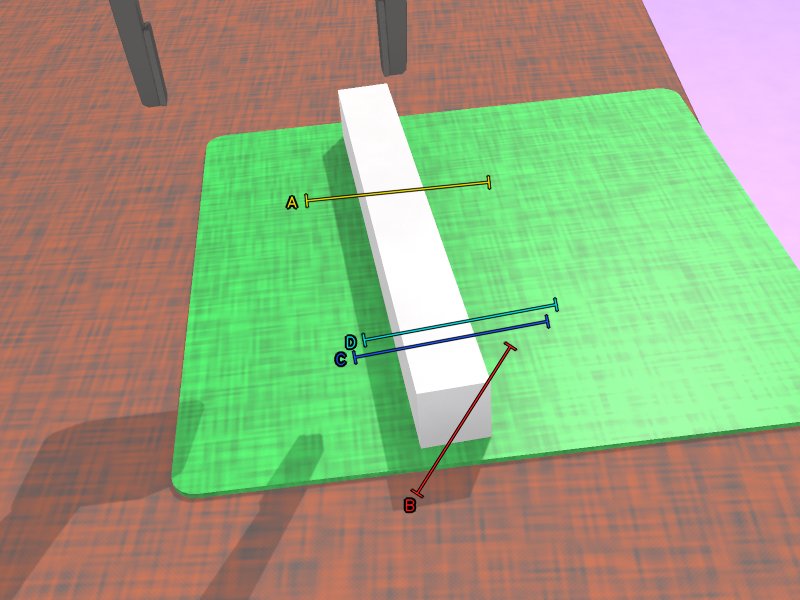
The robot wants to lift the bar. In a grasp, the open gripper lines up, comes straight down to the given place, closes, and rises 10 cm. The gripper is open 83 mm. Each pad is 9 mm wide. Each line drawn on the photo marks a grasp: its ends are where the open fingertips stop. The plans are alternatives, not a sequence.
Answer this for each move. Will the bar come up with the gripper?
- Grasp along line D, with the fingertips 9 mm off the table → Yes.
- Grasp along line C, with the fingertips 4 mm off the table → Yes.
